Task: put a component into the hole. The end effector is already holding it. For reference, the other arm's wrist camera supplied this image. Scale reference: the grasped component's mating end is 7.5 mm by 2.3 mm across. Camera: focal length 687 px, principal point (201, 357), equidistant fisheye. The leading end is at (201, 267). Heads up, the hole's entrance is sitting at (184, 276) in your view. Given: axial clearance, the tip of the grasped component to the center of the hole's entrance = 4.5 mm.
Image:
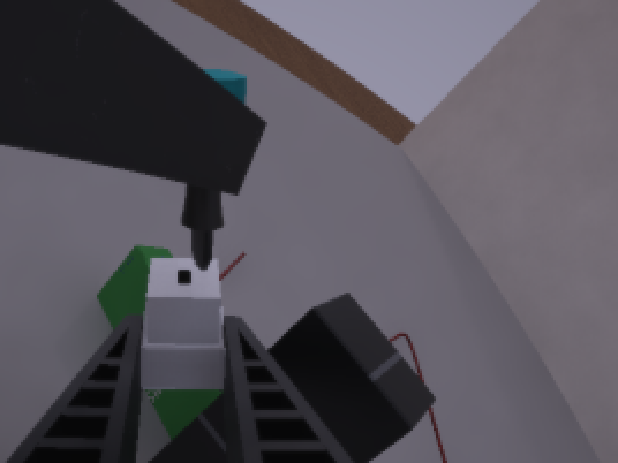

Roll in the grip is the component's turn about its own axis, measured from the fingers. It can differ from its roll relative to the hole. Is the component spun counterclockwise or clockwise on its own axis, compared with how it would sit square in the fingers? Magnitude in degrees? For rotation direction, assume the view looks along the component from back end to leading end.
Unclear from this view: somewhere between 21 deg clockwise and 12 deg counterclockwise. I'd look again from closer, or from another side.

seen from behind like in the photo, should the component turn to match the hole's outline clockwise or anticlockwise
clockwise

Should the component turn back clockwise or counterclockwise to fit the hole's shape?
clockwise

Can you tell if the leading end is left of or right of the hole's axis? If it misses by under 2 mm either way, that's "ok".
right

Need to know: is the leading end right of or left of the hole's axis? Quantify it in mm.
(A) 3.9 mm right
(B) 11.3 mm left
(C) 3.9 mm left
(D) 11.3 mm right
A

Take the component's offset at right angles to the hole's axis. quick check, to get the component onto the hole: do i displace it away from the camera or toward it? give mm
away from the camera, 4.4 mm

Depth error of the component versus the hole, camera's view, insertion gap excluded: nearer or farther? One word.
nearer

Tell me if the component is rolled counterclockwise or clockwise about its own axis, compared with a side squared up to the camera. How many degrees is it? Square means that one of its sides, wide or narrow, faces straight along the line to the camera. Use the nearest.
Hard to tell from this view: probably between 1 deg counterclockwise and 34 deg counterclockwise. I'd look again from closer, or from another side.
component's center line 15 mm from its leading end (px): (202, 205)
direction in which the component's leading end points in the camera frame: [-0.03, 0.85, 0.52]
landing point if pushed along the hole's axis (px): (200, 285)
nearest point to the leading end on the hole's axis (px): (184, 259)
